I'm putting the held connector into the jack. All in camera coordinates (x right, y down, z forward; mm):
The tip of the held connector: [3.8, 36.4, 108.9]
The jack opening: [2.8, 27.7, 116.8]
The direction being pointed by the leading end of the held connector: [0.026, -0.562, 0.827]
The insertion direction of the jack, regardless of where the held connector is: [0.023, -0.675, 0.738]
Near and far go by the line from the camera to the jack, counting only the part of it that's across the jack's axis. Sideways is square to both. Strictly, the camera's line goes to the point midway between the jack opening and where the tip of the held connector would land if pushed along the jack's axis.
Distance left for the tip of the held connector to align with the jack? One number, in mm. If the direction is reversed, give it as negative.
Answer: +1.3

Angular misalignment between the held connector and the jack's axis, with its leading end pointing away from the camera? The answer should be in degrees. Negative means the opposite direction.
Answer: +8.2

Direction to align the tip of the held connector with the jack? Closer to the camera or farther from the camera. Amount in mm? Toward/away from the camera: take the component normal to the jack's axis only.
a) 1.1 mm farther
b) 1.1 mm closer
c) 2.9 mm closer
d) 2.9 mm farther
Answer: b
